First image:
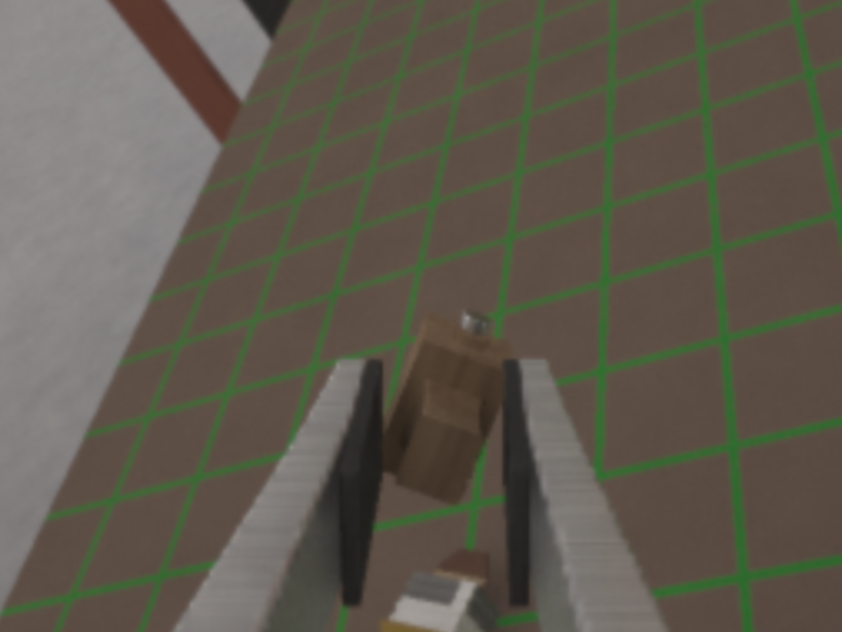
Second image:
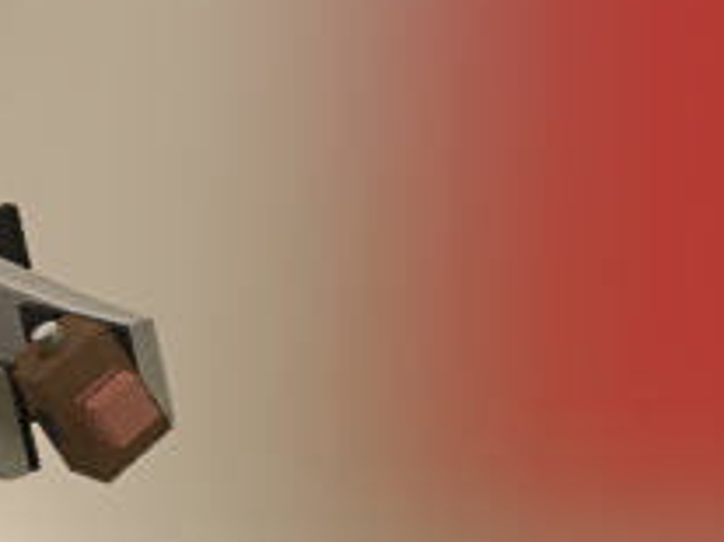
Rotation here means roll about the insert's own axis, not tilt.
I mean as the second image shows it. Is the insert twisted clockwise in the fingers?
no
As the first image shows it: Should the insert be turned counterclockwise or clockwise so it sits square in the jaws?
counterclockwise
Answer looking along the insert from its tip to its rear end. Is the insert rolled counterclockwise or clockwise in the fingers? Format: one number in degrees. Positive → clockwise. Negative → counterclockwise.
-22
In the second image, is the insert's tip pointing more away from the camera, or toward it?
toward
